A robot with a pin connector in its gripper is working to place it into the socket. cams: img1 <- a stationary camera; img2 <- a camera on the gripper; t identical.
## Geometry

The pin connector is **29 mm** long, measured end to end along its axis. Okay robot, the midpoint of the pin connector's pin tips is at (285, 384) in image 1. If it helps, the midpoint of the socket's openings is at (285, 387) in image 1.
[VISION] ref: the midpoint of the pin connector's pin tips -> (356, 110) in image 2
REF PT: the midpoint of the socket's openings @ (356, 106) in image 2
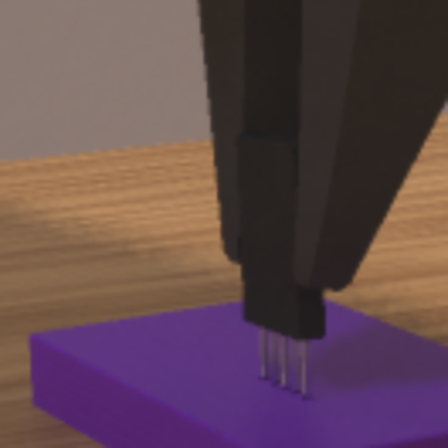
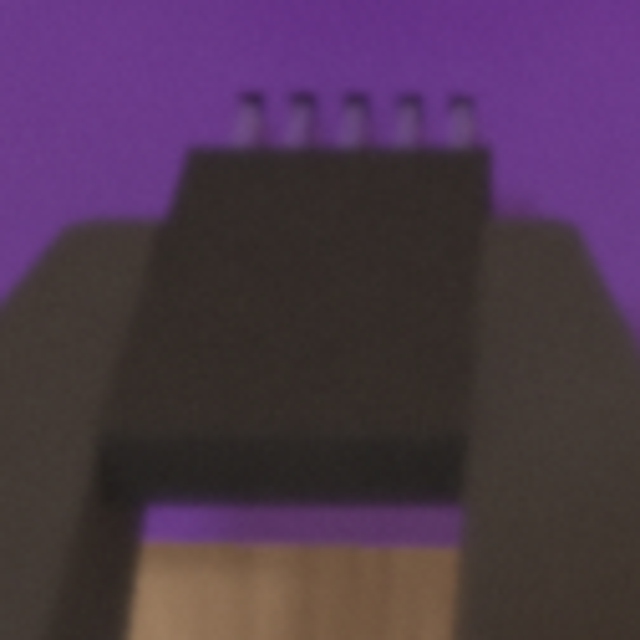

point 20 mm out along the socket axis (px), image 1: (280, 221)
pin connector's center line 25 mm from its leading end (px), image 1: (278, 174)
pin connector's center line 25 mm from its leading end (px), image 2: (296, 407)
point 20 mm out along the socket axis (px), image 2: (294, 326)
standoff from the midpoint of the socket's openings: 0.3 mm
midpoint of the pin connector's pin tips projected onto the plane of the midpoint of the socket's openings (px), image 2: (357, 107)
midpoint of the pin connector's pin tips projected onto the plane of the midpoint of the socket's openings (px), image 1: (286, 387)

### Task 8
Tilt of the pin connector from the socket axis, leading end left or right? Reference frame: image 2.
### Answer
left

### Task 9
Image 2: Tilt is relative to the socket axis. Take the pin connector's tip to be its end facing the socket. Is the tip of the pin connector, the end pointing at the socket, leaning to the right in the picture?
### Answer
No

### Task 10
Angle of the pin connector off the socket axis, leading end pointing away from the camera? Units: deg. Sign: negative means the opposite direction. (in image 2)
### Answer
0
